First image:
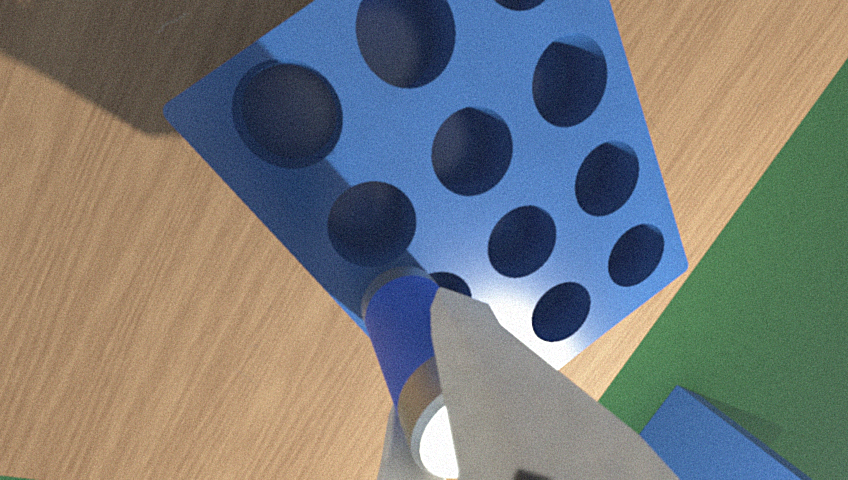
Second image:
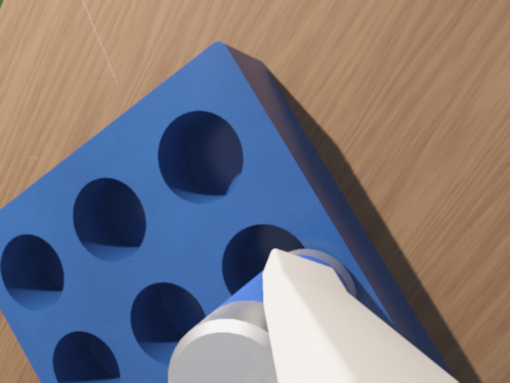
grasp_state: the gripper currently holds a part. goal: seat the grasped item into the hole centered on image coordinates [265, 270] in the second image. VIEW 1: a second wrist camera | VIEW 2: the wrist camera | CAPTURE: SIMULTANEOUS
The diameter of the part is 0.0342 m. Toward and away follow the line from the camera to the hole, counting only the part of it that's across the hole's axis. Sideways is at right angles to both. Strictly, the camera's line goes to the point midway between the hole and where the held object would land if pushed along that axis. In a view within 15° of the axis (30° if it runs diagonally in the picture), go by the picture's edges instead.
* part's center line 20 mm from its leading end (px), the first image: (413, 325)
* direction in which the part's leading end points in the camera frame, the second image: [0.34, -0.11, 0.93]
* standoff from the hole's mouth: 0.7 mm
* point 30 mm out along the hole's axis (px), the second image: (238, 298)
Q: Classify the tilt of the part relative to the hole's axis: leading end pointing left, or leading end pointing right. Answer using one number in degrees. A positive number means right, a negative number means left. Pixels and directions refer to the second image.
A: 2.0
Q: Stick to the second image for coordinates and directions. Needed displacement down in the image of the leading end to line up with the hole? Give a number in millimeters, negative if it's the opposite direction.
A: -6.8
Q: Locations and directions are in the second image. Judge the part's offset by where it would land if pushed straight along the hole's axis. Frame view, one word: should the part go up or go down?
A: up
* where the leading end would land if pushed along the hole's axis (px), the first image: (399, 299)
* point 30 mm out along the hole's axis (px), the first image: (461, 346)
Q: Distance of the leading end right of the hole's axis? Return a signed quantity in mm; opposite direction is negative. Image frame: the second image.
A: 17.0
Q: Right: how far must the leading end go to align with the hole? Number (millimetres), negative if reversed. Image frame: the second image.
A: -17.0
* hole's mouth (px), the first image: (436, 307)
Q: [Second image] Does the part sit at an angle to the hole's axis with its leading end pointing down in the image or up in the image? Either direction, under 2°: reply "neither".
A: neither
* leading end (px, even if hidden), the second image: (310, 293)
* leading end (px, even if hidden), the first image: (399, 300)
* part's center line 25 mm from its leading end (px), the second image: (291, 318)
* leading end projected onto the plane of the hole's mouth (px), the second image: (310, 293)
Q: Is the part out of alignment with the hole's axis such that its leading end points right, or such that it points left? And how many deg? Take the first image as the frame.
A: 1.4° left
